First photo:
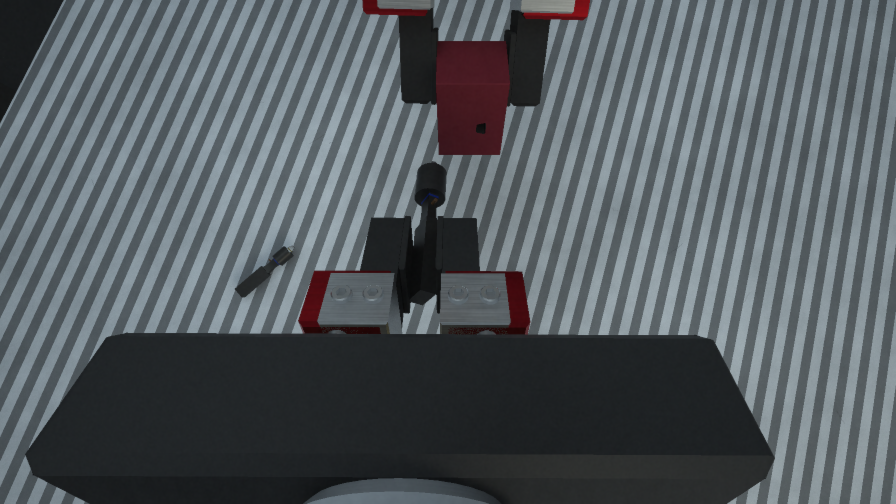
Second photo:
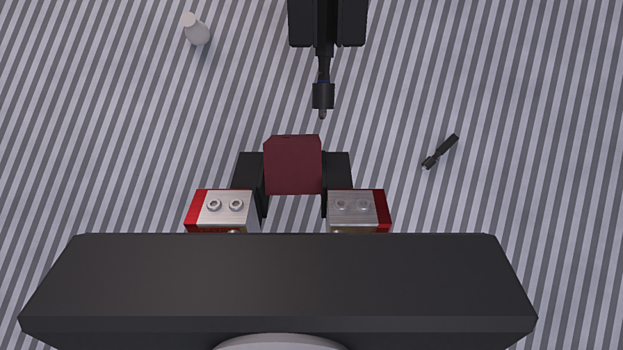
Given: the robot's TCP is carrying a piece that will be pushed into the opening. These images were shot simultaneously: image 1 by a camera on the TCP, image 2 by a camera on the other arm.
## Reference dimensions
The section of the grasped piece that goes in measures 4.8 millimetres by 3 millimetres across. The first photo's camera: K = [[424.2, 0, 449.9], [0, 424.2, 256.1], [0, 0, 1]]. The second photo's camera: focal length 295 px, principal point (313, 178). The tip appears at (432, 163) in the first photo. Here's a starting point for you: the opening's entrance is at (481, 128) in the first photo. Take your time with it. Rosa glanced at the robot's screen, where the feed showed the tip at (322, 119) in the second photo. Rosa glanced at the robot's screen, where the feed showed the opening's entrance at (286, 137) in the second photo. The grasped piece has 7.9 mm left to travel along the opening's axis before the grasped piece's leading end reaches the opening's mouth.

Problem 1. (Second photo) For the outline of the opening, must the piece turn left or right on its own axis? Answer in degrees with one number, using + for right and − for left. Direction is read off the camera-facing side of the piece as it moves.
29
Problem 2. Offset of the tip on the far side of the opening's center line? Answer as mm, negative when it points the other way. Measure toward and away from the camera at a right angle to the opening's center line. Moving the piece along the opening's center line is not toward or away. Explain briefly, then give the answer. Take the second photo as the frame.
The second photo: tip at (322, 119), opening at (286, 137)
The first photo: tip at (432, 163), opening at (481, 128)
Let g be the gap along the axis, d the offset away from the second photo's camera, and s the offset to the right in the second photo
s ≈ 18.4 mm
In the second photo it looks 8.9 mm out along the axis: 0.99 g + 0.12 d - 0.01 s = 8.9
In the first photo it looks 11.6 mm out along the axis: 0.69 g + 0.72 d - 0.06 s = 11.6
Solving: g = 8.0 mm, d = 10.0 mm
=> 10.0
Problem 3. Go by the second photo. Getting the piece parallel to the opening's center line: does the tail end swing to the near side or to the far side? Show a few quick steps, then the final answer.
If it were straight, the piece would be seen about 87° from end-on
It's seen about 84° from end-on
Its tail end leans 87 - 84 = 3° to the near side, so its tip points to the far side
=> far side
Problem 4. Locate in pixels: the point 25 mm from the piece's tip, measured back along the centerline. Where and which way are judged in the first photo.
(428, 214)
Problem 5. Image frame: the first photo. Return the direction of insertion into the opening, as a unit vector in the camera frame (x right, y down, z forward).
[0.00, -0.87, 0.49]
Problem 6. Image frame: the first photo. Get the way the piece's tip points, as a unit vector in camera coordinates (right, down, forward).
[0.04, -0.85, 0.53]
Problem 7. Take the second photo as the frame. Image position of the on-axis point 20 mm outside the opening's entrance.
(284, 94)
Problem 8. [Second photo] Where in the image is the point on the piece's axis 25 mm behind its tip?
(324, 67)
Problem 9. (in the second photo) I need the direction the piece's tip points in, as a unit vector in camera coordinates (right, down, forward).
[-0.02, 0.96, 0.29]
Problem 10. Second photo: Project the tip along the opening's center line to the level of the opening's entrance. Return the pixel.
(322, 134)
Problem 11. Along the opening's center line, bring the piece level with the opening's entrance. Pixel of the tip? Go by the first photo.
(433, 148)
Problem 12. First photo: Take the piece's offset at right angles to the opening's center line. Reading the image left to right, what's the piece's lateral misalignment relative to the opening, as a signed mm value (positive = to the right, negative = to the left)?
-18.4 mm
